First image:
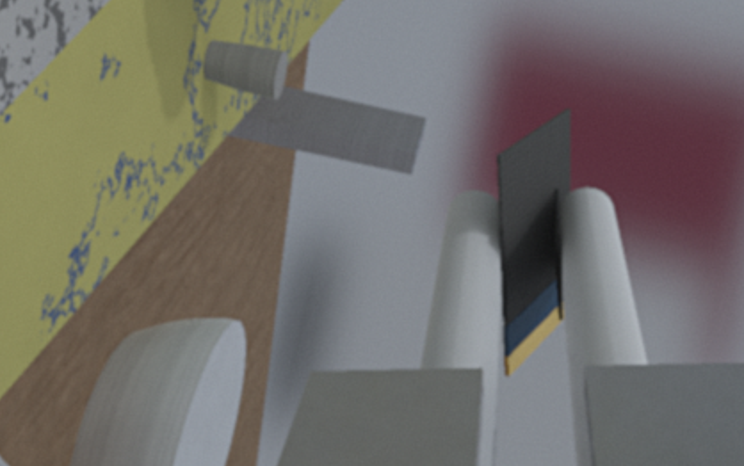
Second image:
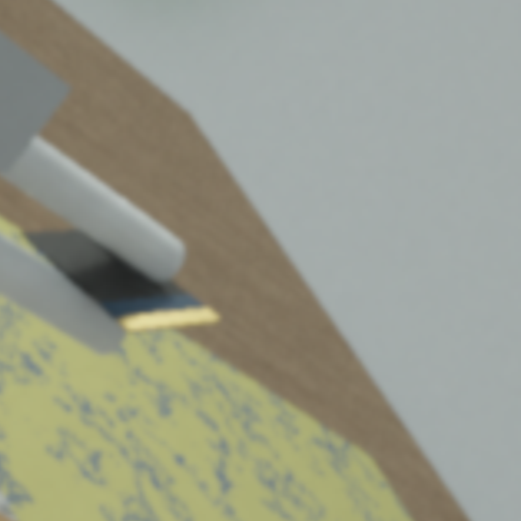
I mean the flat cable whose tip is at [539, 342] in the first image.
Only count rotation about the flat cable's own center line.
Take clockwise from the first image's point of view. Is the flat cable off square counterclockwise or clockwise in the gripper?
clockwise

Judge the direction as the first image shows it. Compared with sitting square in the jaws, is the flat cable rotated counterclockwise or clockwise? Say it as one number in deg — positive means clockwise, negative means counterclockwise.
30

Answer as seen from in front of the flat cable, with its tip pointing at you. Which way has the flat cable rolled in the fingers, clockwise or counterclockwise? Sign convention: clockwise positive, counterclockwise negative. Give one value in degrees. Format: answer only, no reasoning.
-30

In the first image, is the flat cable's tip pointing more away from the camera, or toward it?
away
